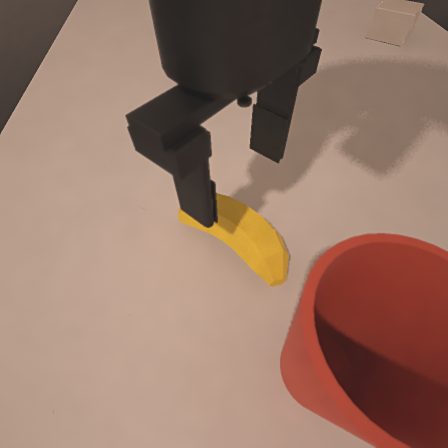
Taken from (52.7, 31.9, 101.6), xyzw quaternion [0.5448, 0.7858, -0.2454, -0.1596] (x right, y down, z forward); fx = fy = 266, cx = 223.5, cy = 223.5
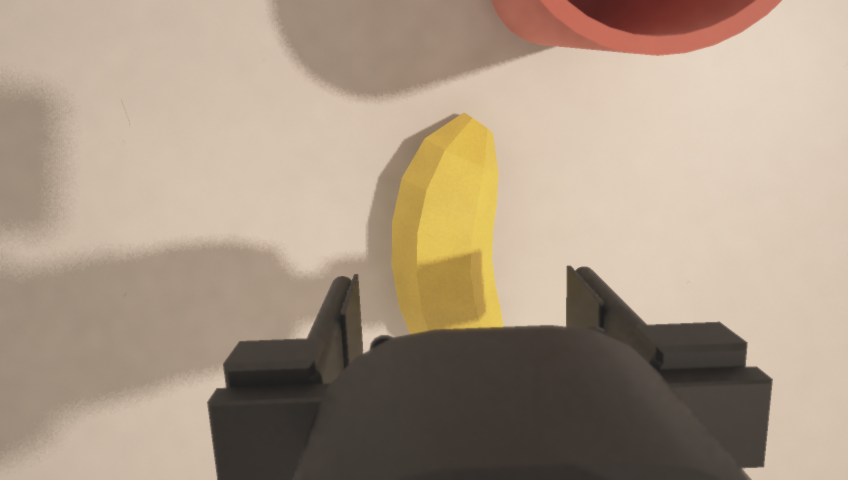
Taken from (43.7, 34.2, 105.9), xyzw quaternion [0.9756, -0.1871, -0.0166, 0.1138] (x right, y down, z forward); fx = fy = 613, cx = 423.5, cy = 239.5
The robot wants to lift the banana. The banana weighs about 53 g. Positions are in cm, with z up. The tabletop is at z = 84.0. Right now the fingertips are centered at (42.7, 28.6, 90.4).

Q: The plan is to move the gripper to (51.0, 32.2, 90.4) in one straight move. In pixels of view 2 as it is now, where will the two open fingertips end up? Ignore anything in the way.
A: (614, 63) and (839, 54)

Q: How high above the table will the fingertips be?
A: 6.4 cm

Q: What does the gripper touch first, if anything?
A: The cup
